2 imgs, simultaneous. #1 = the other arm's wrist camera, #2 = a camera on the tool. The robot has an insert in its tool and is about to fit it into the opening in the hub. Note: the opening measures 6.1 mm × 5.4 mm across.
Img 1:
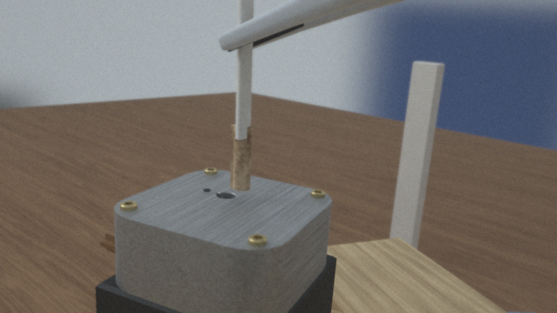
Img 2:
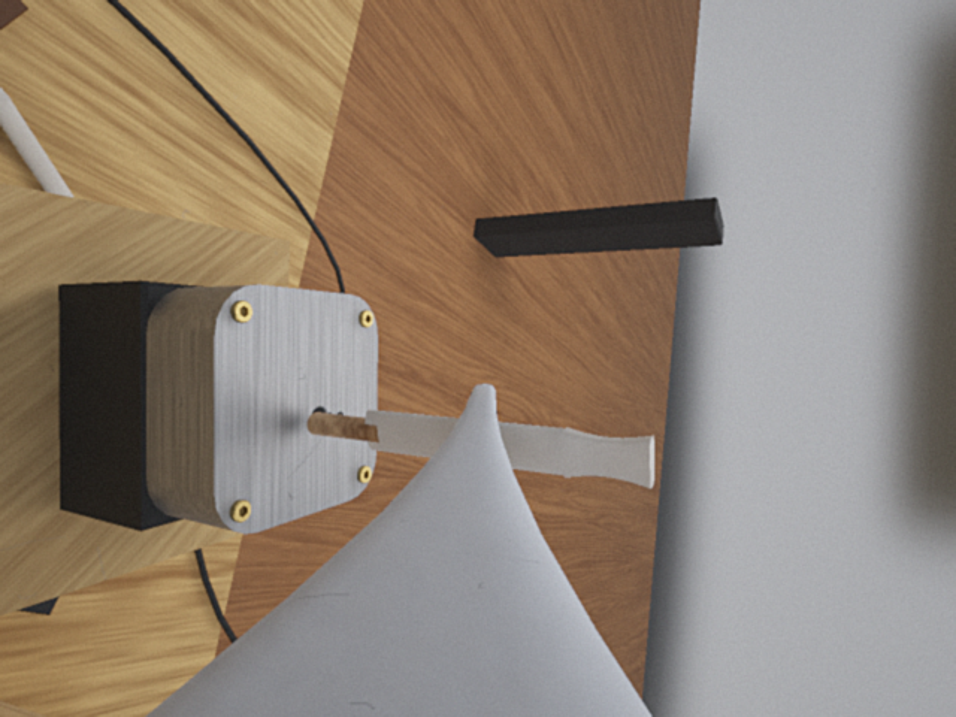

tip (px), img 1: [241, 188]
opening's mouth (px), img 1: [226, 195]
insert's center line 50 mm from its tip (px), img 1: [246, 1]
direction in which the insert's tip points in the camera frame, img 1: [-0.04, 0.97, 0.23]
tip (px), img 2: [314, 423]
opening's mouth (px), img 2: [319, 419]
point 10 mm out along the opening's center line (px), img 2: [354, 422]
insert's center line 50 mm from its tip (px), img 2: [533, 448]
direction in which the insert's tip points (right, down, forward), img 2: [-0.90, -0.04, 0.44]
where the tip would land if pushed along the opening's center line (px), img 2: [304, 422]
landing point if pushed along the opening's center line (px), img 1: [241, 198]

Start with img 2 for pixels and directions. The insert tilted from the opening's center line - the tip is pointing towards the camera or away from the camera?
towards

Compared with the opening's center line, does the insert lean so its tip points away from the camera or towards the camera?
towards

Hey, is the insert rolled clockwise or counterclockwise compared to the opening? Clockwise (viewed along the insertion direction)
counterclockwise

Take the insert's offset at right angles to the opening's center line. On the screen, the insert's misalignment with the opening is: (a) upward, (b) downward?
(b) downward

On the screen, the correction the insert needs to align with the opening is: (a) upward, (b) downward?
(a) upward

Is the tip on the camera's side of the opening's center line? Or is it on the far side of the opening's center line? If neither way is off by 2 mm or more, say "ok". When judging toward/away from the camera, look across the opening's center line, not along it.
camera's side
